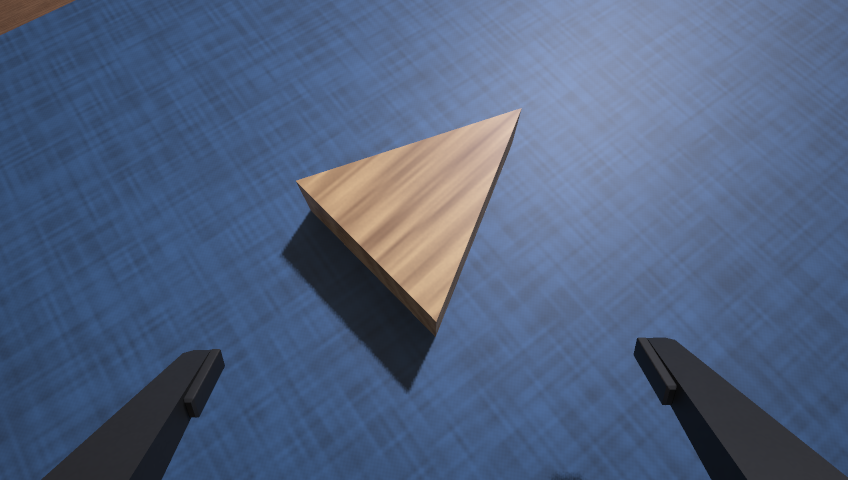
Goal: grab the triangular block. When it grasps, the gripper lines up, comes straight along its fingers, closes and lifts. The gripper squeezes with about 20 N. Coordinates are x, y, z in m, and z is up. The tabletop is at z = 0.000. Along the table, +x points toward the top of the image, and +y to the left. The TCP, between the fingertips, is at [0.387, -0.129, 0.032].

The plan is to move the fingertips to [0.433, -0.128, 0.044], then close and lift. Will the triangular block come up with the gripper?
No.
